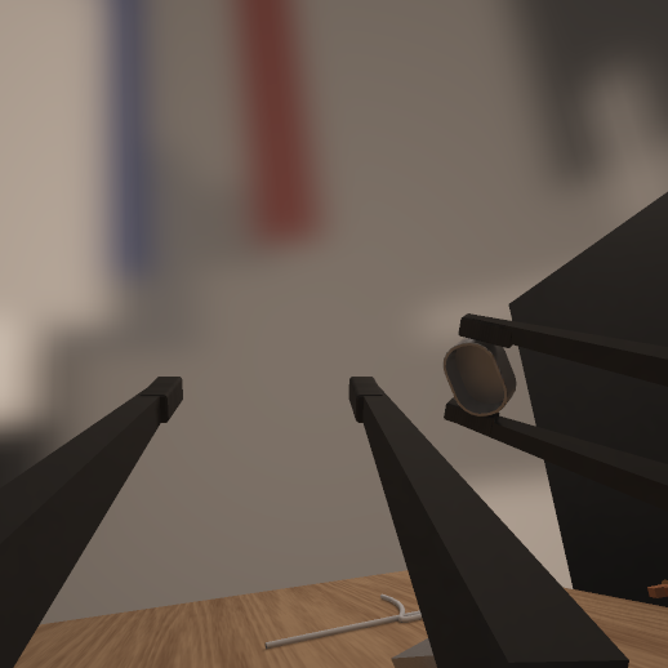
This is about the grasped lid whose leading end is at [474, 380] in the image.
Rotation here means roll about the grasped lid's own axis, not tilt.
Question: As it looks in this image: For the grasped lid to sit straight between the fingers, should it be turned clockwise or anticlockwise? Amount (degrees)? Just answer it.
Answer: 32.0 degrees clockwise

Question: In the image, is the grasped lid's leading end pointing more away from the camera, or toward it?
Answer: Toward
